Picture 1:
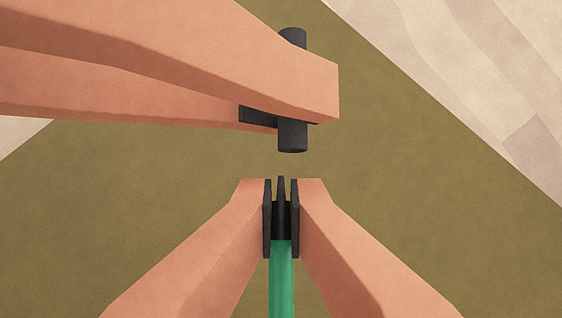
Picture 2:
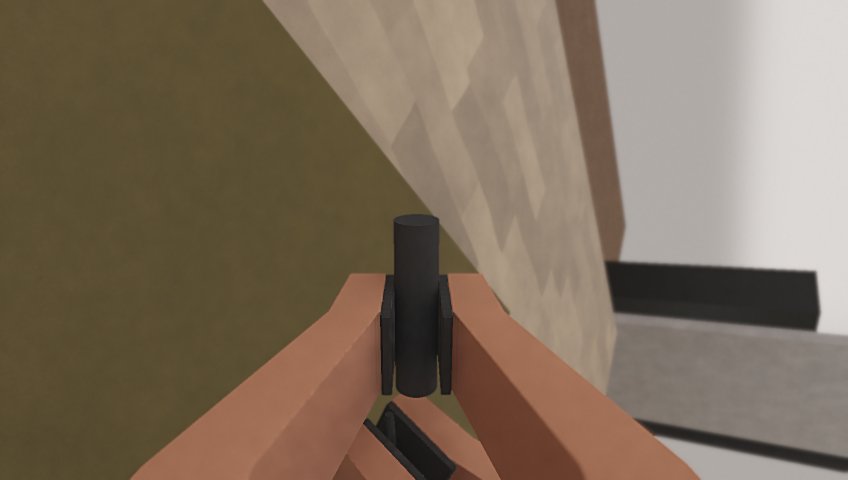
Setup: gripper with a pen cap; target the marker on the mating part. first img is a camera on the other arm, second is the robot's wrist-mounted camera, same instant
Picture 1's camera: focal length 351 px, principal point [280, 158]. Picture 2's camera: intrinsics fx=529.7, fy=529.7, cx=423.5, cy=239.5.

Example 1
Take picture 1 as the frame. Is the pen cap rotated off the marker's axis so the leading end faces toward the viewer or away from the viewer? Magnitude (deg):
0°

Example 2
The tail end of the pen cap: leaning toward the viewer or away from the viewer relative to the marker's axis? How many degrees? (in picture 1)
0°

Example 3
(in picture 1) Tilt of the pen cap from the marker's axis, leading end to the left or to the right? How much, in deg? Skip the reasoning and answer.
0°

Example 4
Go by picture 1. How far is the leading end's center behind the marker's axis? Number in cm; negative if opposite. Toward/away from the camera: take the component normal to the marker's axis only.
-0.59

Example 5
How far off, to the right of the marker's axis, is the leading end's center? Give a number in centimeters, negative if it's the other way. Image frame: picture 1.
0.45
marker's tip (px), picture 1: [280, 175]
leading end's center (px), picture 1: [292, 150]
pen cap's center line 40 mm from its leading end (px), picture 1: [292, 48]
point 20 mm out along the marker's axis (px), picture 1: [280, 124]
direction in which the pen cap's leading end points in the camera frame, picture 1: [0.00, 0.99, -0.15]
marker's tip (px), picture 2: [389, 414]
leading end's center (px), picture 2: [416, 386]
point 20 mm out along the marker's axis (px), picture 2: [388, 348]
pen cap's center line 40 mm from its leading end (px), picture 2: [416, 243]
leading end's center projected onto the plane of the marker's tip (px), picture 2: [416, 414]
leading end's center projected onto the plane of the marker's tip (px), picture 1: [292, 174]
